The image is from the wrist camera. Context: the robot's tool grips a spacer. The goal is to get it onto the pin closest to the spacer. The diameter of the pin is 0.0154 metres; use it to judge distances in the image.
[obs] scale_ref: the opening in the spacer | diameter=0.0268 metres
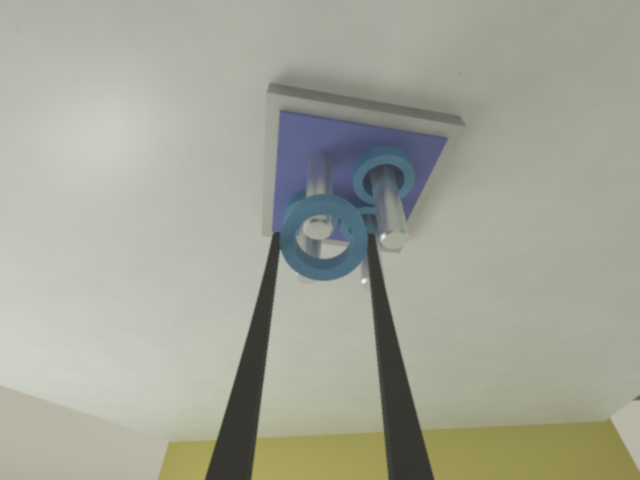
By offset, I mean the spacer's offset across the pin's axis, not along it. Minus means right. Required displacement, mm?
3 mm

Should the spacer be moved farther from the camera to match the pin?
Yes

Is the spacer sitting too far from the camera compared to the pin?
No

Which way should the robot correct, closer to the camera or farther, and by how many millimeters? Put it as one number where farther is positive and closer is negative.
+8 mm

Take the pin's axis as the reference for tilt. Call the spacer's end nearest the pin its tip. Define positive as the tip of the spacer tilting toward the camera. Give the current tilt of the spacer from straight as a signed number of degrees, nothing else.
-22.6
